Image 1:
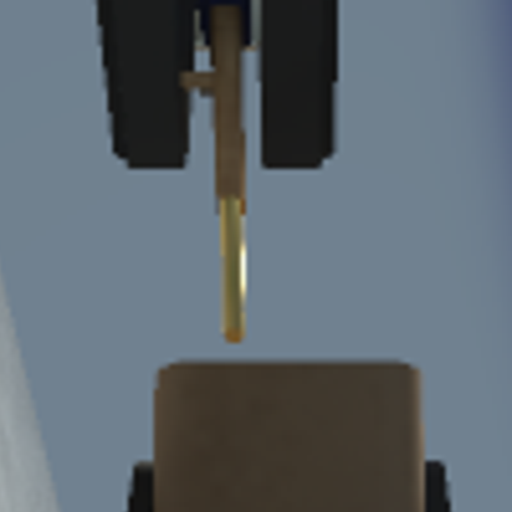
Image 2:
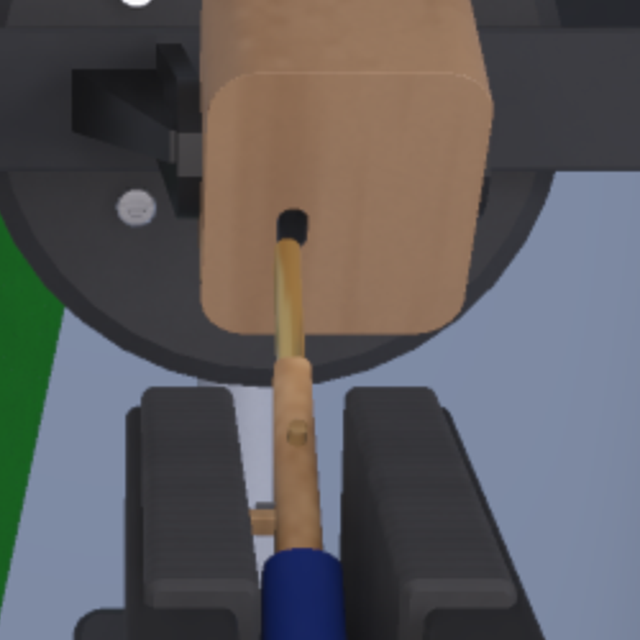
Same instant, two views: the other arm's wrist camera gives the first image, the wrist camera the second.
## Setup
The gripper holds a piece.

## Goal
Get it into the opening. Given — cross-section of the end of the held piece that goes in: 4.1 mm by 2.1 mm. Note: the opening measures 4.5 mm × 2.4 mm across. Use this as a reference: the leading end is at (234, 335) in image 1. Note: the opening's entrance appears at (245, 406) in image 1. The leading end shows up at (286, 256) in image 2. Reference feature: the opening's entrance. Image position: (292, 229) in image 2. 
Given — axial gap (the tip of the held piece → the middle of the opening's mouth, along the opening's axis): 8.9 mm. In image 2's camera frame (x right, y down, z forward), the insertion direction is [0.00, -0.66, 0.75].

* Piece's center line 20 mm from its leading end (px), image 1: (229, 143)
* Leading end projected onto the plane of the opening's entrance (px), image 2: (280, 183)
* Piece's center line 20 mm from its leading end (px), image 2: (293, 448)
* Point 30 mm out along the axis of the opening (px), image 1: (247, 109)
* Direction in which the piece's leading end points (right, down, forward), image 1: [0.03, 0.98, -0.17]
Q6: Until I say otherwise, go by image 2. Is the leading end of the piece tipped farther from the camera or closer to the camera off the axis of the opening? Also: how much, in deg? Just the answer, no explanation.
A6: 1° closer
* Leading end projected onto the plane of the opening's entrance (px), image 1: (233, 423)
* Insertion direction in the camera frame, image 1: [0.00, 0.98, -0.19]
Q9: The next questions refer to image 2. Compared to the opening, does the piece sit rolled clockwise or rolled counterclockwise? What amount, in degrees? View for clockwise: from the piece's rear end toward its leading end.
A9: 0°
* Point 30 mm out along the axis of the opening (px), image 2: (317, 501)
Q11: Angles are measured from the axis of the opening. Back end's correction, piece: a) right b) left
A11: a
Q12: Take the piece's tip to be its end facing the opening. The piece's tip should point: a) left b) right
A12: a
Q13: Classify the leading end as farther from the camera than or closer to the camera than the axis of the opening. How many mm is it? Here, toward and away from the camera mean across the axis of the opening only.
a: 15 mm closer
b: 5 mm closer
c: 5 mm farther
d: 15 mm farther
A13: b
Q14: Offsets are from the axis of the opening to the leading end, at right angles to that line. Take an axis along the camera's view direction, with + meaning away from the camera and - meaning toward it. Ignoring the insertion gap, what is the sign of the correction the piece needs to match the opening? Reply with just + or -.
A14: +
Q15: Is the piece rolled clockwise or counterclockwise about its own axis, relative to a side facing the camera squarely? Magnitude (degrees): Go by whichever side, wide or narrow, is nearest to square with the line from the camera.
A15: 5° clockwise
